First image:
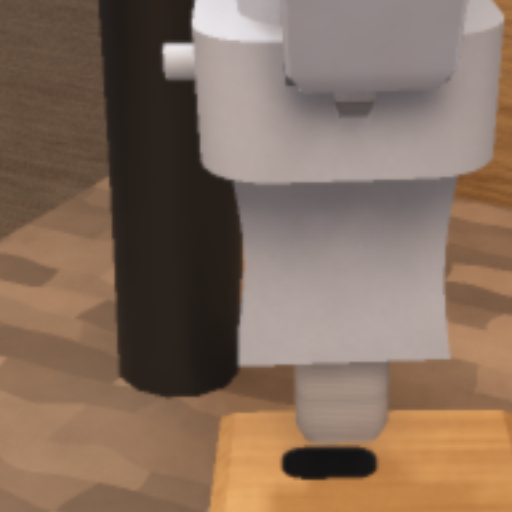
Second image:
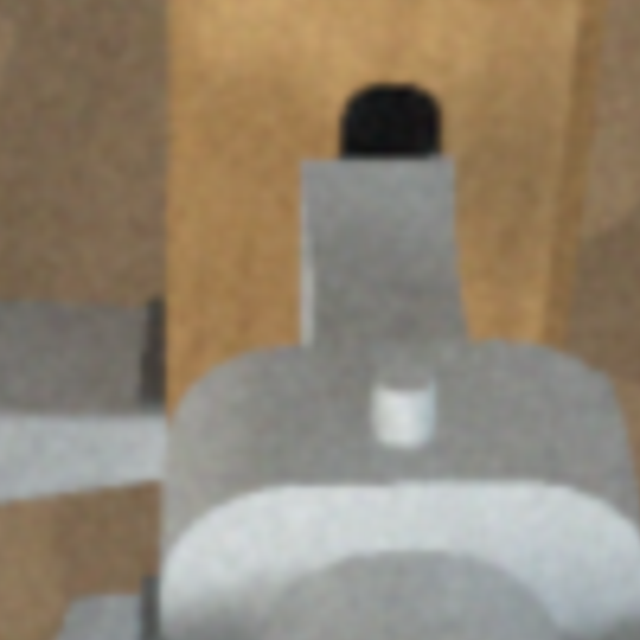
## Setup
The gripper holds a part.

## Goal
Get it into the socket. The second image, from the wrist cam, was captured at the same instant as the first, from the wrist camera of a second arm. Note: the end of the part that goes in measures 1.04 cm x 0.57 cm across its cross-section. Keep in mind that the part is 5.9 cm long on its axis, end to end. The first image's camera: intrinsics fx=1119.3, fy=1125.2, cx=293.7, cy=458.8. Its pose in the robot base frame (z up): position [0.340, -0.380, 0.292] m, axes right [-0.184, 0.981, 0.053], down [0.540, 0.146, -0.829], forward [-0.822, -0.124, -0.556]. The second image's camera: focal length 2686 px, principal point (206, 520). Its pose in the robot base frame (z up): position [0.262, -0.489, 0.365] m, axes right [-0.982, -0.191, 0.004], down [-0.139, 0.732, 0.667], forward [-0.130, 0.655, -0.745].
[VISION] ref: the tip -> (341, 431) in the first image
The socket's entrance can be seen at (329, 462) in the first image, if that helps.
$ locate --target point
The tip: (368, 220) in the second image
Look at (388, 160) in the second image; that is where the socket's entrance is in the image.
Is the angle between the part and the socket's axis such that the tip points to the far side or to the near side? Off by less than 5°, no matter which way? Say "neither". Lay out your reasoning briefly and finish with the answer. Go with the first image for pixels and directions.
If it were straight, the part would be seen about 57° from end-on
It's seen about 57° from end-on
Its tail end leans 57 - 57 = 0°
Answer: neither

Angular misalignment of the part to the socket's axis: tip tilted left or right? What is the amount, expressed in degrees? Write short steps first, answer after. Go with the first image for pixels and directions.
Tip at (341, 431)
30 mm back along its center line: (342, 179)
If it were straight, that would be at (342, 179)
The difference has a component of 0.0 px left
At about 9.99 px/mm, that's 0.0 / 9.99 = 0.0 mm
Its tail end leans asin(0.0 / 30) = 0° that way
Answer: 0°

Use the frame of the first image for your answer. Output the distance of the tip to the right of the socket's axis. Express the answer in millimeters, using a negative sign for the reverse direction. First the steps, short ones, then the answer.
Tip at (341, 431), socket at (329, 462)
Gap along the axis ≈ 5.4 mm
Pushed straight in, it lands at (341, 469)
Its miss has a component of 11.9 px right
Scale that way ≈ 8.43 px/mm
Offset = 11.9 / 8.43 = 1.4 mm
Answer: 1.4

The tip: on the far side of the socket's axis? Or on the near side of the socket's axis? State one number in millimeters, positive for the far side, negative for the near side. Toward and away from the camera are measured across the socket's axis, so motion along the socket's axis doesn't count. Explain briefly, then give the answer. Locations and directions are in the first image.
The first image: tip at (341, 431), socket at (329, 462)
The second image: tip at (368, 220), socket at (388, 160)
Let g be the gap along the axis, d the offset away from the first image's camera, and s the offset to the right in the first image
s ≈ 1.4 mm
In the first image it looks 3.6 mm out along the axis: 0.82 g + 0.57 d = 3.6
In the second image it looks -1.6 mm across the axis (right is positive): 0.99 d - 0.15 s = -1.6
Solving: g = 5.4 mm, d = -1.4 mm
Answer: -1.4

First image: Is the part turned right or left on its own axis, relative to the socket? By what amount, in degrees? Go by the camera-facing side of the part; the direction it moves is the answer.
3° right

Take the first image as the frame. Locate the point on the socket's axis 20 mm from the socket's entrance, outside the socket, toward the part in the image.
(328, 311)

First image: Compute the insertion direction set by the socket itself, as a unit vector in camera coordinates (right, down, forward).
[0.02, 0.82, 0.57]

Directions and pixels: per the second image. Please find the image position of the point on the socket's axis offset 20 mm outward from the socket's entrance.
(403, 328)

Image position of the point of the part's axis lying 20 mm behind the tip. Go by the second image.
(381, 398)

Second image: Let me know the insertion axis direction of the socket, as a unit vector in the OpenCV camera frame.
[0.01, -0.61, 0.79]

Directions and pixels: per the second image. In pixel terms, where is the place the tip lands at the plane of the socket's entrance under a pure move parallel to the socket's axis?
(365, 178)
